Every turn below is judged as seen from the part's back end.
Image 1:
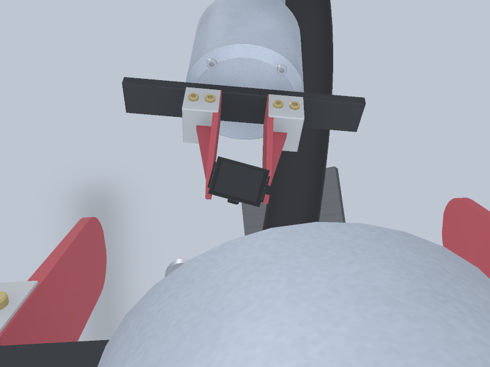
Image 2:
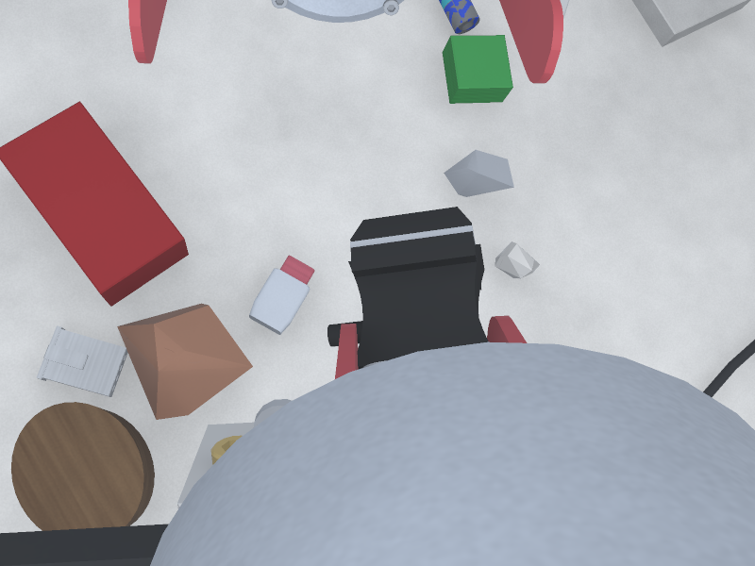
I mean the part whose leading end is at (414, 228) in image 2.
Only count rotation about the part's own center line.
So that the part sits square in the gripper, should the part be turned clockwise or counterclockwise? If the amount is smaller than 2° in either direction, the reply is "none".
clockwise
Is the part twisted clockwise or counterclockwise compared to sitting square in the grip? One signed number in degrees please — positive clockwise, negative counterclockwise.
-11
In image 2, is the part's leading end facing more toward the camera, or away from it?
away
